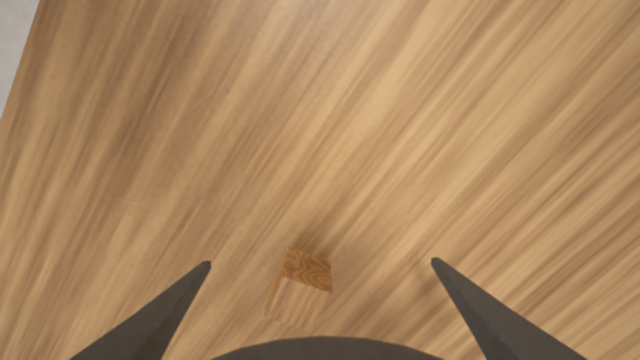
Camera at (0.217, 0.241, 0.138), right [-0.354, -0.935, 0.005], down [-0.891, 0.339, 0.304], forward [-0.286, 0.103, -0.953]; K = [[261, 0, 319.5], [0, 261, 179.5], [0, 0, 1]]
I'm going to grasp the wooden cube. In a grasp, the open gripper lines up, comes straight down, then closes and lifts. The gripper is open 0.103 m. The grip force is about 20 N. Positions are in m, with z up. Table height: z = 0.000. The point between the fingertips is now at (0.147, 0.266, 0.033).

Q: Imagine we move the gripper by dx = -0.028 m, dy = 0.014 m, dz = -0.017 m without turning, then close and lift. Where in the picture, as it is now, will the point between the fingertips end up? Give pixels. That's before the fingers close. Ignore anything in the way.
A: (315, 291)

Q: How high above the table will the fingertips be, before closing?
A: 0.017 m

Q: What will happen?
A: It's held firmly, and lifts cleanly.

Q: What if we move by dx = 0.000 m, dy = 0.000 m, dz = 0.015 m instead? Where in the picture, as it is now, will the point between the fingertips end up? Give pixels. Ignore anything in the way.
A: (321, 283)

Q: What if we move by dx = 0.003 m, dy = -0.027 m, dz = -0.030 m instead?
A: (363, 211)

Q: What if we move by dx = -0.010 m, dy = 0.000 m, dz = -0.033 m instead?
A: (326, 242)

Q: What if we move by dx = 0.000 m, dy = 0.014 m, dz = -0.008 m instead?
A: (295, 260)
